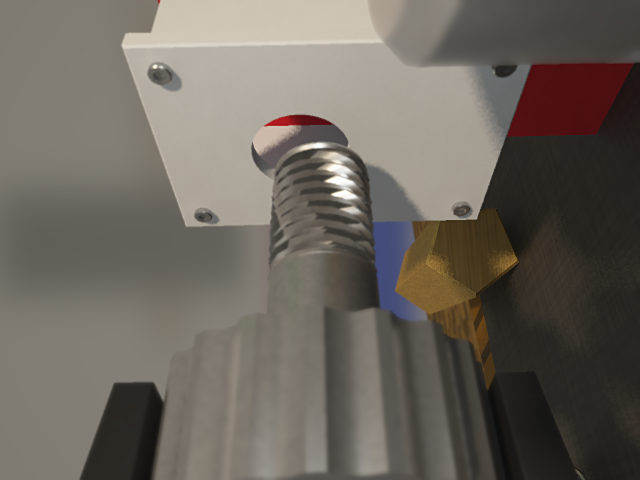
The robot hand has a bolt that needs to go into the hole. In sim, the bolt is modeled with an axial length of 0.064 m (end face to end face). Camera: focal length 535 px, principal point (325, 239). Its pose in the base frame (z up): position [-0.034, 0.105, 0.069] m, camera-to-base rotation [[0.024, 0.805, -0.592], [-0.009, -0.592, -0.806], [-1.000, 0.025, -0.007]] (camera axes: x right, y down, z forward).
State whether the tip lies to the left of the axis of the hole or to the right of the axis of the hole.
right

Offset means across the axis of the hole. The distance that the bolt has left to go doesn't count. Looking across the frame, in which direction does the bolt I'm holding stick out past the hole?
To the right.

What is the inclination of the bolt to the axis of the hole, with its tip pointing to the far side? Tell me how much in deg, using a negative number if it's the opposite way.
1

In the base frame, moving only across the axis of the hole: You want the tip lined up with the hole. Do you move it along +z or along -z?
+z

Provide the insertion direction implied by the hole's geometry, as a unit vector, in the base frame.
[-1.00, 0.00, 0.00]

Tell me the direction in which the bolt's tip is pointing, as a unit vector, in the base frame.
[-1.00, -0.01, 0.00]

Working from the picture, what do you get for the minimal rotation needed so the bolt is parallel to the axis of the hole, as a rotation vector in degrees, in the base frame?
[0, 0, -1]

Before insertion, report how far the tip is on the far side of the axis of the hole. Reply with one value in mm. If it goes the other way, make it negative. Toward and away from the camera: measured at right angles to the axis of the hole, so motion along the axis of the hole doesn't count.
-0.6

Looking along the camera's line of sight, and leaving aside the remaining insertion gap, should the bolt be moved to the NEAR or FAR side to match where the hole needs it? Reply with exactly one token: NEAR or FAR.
FAR

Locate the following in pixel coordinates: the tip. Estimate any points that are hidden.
(320, 174)

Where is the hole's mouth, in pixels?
(300, 152)

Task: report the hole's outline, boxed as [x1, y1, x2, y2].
[251, 114, 349, 185]

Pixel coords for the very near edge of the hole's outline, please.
(299, 114)

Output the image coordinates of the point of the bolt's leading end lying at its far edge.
(320, 202)

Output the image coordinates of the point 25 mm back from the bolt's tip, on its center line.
(322, 275)

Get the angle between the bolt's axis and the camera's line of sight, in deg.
46°

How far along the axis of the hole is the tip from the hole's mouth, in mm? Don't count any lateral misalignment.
7.0 mm

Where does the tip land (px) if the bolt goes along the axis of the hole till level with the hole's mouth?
(320, 150)

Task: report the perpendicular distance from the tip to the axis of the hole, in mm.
4.2 mm
